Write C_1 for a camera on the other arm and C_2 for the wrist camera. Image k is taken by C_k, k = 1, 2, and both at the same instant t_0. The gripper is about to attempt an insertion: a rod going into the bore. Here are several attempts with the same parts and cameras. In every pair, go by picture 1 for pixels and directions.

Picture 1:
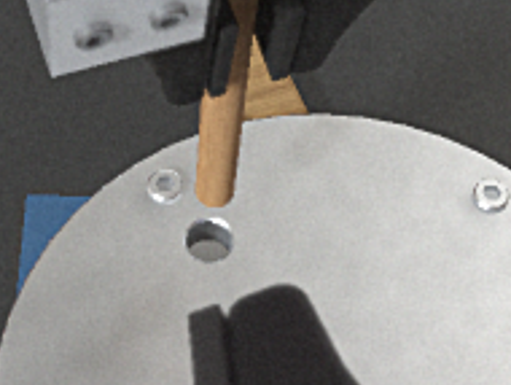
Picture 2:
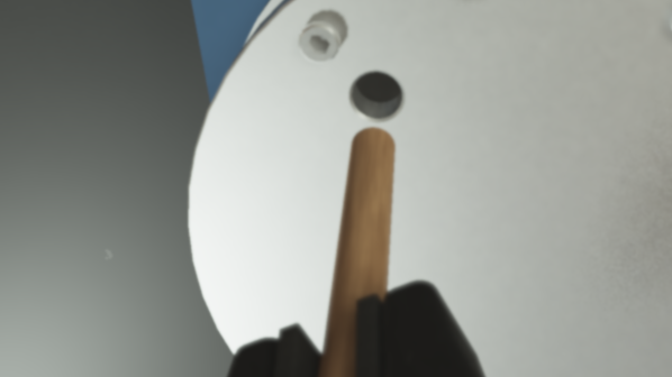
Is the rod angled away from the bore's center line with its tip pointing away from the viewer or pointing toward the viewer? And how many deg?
away, 3 deg

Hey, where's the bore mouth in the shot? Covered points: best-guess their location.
[208, 240]

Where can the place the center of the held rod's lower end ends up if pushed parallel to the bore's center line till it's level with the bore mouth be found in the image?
[212, 243]

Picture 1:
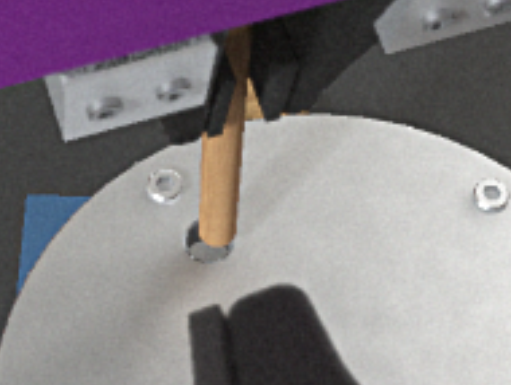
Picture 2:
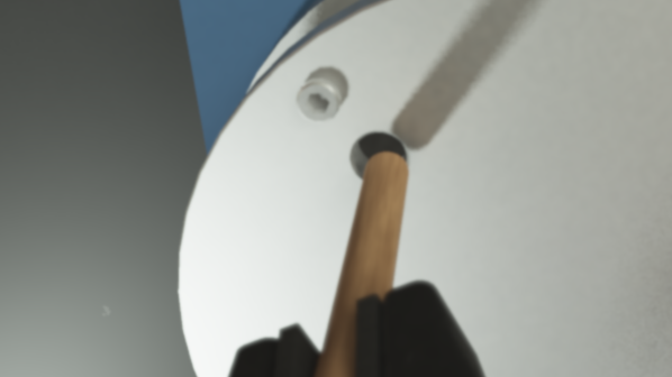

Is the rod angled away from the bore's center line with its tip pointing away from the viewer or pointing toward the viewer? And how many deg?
0 deg

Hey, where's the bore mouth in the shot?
[208, 240]

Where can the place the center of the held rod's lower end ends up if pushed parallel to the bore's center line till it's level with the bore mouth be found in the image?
[217, 242]

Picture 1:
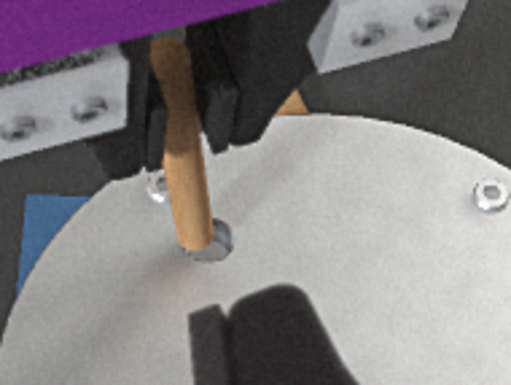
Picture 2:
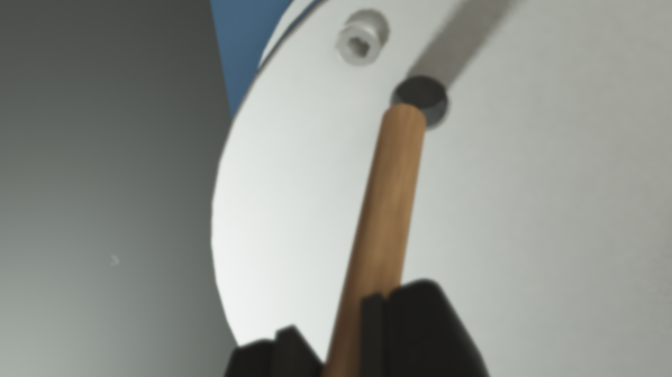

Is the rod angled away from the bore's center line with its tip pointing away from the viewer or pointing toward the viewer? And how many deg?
away, 6 deg

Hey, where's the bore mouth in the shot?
[208, 240]

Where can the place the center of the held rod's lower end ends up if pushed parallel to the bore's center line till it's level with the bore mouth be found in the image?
[194, 245]

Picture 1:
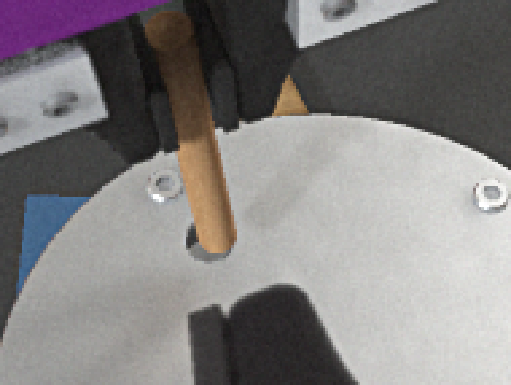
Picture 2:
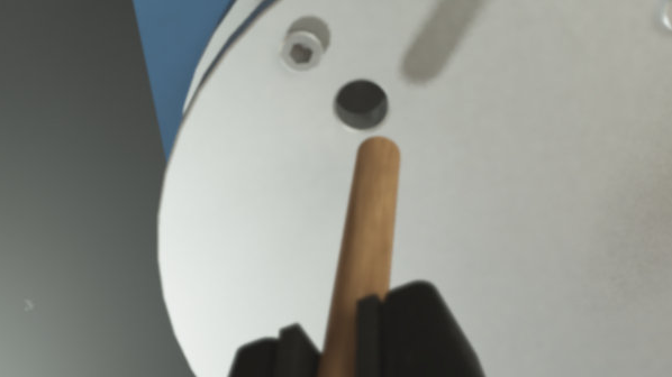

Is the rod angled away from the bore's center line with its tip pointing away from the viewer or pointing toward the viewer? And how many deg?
away, 2 deg

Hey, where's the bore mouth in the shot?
[208, 240]

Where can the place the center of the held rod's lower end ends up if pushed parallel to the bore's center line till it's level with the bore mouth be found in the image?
[216, 262]
